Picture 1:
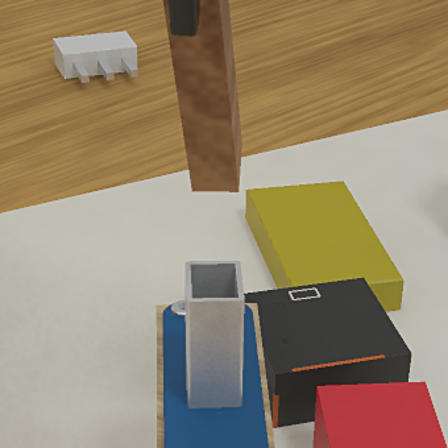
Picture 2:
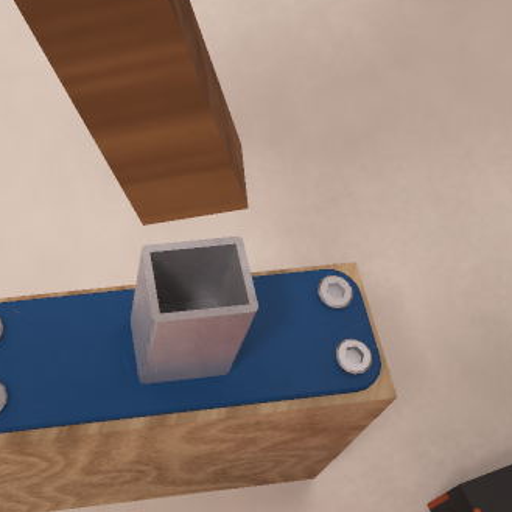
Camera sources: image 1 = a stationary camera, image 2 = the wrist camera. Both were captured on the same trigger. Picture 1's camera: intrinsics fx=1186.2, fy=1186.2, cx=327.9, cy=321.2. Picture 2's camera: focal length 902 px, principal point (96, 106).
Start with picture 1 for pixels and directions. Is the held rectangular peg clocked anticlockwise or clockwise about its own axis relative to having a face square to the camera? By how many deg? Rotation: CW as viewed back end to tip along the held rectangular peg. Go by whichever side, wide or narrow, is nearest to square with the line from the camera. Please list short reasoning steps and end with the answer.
Across its tip, its midline runs from (199, 170) to (236, 170)
Square to the camera, that would run from (199, 172) to (236, 168)
So it's rolled about 9° clockwise
Answer: Clockwise, 9°

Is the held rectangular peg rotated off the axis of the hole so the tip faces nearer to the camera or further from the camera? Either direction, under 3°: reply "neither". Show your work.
If it were straight, the held rectangular peg would be seen about 62° from end-on
It's seen about 42° from end-on
Its back end leans 62 - 42 = 20° nearer to the camera, so its tip points further from the camera
Answer: Further

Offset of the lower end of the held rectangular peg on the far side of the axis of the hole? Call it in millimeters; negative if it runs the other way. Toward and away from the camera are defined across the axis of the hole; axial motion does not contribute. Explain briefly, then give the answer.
Picture 1: tip at (217, 170), hole at (214, 280)
Picture 2: tip at (194, 188), hole at (198, 277)
Let g be the gap along the axis, d the offset away from picture 1's camera, and s the offset to the right in picture 1
s ≈ 0.7 mm
In picture 1 it looks 22.7 mm out along the axis: 0.84 g + 0.55 d = 22.7
In picture 2 it looks -3.7 mm across the axis (right is positive): 0.92 d + 0.39 s = -3.7
Solving: g = 29.9 mm, d = -4.3 mm
Answer: -4.3

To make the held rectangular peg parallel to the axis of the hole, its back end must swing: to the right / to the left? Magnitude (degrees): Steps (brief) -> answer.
Tip at (217, 170)
30 mm back along its center line: (204, 61)
If it were straight, that would be at (218, 31)
The difference has a component of 14.0 px to the left
At about 5.32 px/mm, that's 14.0 / 5.32 = 2.6 mm
Its back end leans asin(2.6 / 30) = 5° that way, so its tip points to the right
Answer: Right, 5°

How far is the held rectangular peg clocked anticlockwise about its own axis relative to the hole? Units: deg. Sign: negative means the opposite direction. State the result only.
-7

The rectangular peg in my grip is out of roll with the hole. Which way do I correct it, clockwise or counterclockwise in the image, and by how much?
Counterclockwise, by 7°.

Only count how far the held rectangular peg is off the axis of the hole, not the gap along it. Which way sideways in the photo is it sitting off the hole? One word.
right

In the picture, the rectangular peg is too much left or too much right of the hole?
Too much right
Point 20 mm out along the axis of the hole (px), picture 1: (214, 202)
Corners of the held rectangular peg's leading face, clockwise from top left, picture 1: (201, 150), (238, 150), (235, 191), (197, 191)
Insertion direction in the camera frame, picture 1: [-0.06, 0.82, 0.58]
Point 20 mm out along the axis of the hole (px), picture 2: (216, 218)
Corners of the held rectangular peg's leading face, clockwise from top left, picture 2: (150, 170), (236, 155), (241, 207), (151, 221)
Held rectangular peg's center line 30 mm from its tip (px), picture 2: (124, 35)
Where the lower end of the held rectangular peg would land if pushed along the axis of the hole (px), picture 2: (171, 283)
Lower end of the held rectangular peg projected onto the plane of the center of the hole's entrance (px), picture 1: (217, 291)

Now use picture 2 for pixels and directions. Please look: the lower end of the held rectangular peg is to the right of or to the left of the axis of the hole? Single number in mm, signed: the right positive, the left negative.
-3.8

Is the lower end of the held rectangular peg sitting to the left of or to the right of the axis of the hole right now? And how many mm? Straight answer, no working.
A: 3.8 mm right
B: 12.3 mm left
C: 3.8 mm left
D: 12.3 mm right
C
